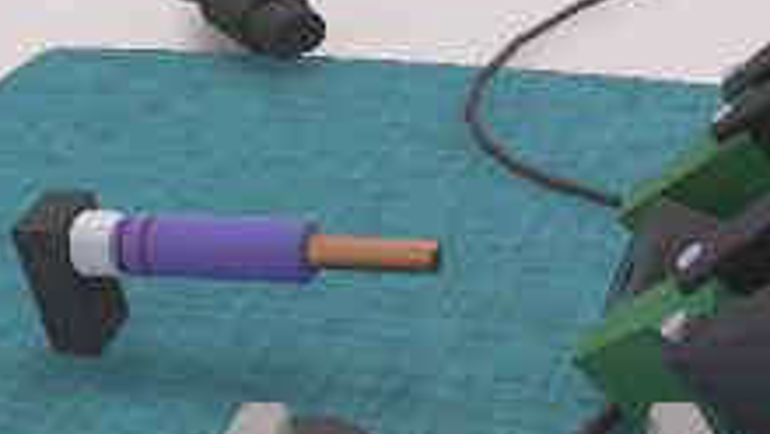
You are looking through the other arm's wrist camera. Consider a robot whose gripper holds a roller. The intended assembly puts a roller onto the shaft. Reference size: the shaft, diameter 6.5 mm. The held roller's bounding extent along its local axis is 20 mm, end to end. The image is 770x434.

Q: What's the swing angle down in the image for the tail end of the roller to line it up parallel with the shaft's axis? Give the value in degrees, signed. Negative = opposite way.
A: -18
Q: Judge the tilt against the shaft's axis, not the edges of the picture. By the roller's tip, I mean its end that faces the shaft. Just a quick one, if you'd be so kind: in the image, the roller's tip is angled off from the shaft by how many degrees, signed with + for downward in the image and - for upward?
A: -18°
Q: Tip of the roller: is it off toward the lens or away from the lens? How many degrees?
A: Toward the lens, 16°
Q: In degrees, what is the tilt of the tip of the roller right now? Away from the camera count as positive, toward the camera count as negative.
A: -16°
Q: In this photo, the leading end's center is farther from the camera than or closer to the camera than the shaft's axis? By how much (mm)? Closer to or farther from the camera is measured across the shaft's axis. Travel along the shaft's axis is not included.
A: Unclear from this view: probably between 15.0 mm closer and 5.0 mm closer. A closer look or another angle would help.
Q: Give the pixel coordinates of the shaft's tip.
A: (439, 257)
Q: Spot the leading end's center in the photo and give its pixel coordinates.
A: (626, 278)
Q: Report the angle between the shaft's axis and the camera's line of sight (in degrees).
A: 74
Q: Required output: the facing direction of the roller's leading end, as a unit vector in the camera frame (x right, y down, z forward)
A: [-0.94, -0.35, -0.04]
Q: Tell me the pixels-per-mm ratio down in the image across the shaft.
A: 5.5
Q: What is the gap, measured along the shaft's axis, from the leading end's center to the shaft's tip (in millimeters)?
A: 35.6
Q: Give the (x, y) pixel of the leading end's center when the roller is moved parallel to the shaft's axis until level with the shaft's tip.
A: (423, 269)
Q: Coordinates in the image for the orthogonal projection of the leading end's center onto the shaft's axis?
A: (633, 266)
